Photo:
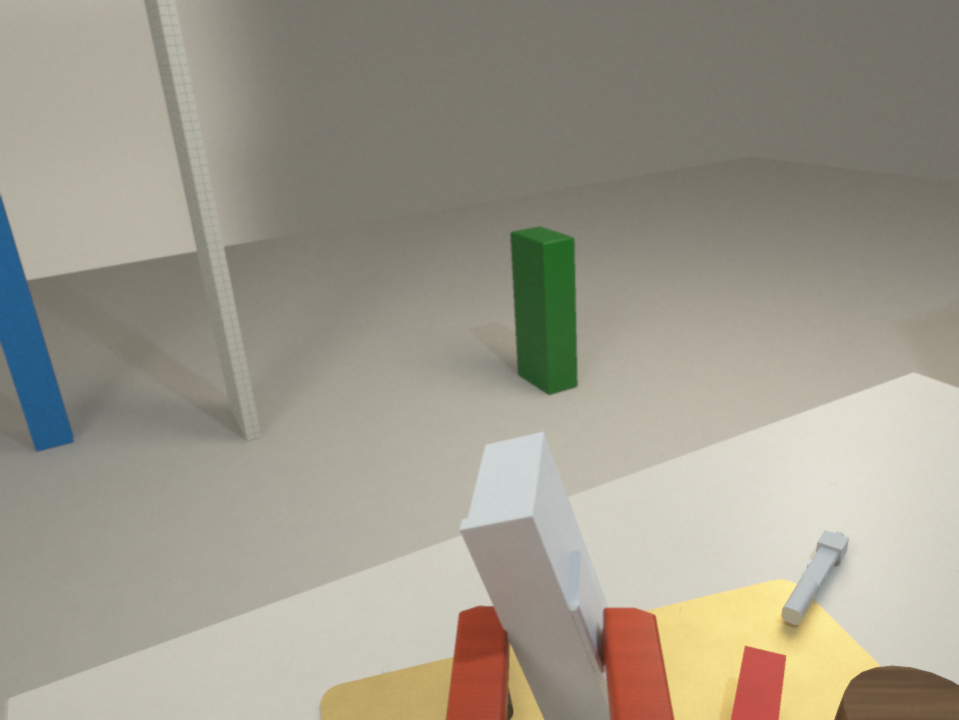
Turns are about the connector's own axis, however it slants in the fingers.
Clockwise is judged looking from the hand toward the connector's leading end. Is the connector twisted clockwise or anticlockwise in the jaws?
anticlockwise
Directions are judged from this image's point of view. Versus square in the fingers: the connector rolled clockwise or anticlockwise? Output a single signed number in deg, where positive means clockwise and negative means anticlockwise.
-16.9
